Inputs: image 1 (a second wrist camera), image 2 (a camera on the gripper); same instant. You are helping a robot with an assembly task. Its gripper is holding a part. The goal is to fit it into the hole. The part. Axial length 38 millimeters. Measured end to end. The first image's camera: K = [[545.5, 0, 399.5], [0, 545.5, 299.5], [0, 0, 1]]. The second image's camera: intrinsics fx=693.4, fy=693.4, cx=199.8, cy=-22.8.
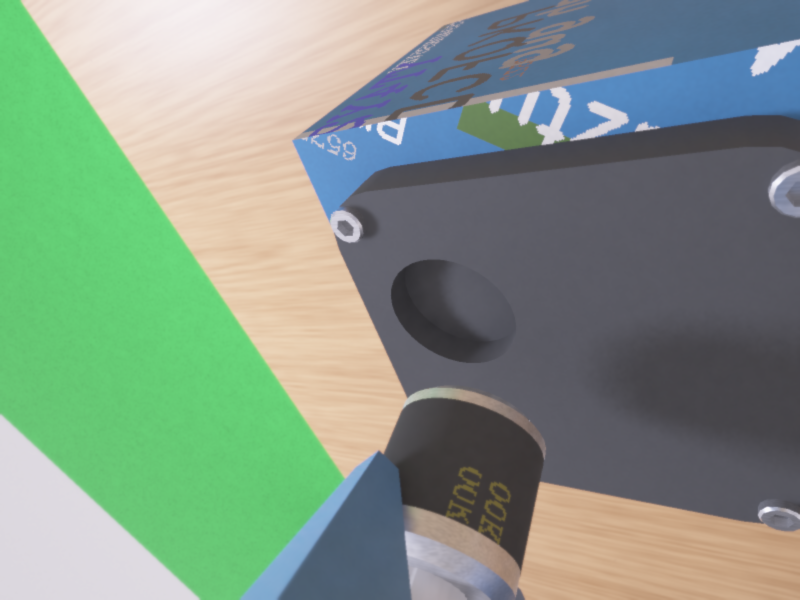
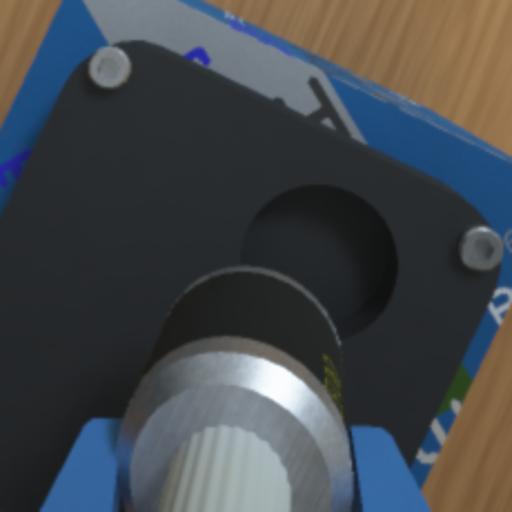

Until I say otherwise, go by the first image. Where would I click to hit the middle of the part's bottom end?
[474, 422]
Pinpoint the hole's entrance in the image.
[450, 314]
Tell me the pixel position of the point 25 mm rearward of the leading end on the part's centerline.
[425, 579]
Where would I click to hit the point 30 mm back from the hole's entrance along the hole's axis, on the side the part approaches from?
[376, 443]
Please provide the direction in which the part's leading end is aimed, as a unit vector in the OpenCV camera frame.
[0.35, -0.70, 0.62]
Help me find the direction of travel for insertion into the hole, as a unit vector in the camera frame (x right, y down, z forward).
[0.43, -0.62, 0.66]
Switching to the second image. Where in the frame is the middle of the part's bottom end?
[251, 349]
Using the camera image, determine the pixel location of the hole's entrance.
[318, 263]
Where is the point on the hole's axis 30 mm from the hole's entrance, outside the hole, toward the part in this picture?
[355, 369]
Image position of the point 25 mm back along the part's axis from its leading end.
[229, 483]
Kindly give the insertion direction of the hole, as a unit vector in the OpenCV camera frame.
[0.03, 0.02, 1.00]
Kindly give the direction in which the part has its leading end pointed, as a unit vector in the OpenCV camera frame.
[0.16, 0.02, 0.99]
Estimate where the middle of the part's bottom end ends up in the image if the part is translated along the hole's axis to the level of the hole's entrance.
[246, 292]
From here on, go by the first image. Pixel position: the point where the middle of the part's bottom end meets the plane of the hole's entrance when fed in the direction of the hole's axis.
[506, 350]
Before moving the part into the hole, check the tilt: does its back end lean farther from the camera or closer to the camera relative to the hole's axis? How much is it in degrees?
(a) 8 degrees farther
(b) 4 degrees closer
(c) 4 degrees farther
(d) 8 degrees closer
c
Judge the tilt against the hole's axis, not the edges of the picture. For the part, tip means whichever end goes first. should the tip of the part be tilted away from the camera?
yes
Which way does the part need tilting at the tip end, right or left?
Right
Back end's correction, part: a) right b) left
b
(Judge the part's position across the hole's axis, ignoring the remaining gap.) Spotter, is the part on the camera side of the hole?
No
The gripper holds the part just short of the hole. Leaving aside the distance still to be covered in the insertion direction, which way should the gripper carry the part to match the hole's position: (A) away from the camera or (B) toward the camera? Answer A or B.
B
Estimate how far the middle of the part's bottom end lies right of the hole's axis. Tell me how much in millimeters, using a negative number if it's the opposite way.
12.0
